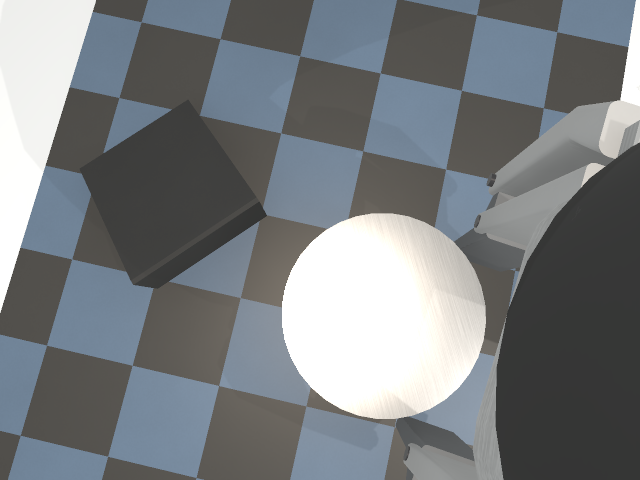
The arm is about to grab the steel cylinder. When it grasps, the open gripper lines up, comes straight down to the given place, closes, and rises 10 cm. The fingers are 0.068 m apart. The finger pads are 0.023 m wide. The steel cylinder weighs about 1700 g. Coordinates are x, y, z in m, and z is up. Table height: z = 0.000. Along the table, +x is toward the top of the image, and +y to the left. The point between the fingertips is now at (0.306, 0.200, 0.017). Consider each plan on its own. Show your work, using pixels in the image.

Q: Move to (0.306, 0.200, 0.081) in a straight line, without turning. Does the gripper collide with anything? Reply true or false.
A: Path of the gripper's tip: (451, 341) to (504, 352)
Height above the table: 0.017 m to 0.081 m
Nothing is in the way.
Answer: false

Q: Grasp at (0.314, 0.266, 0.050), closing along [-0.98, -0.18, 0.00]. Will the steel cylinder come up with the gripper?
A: Open fingertips: (270, 228) and (303, 421)
Their height above the table: 0.050 m
Way in: clear.
The fingers overlap it by 0.009 m from their tips.
They meet a corner or a slope.
That's too steep for friction to hold.
Answer: No
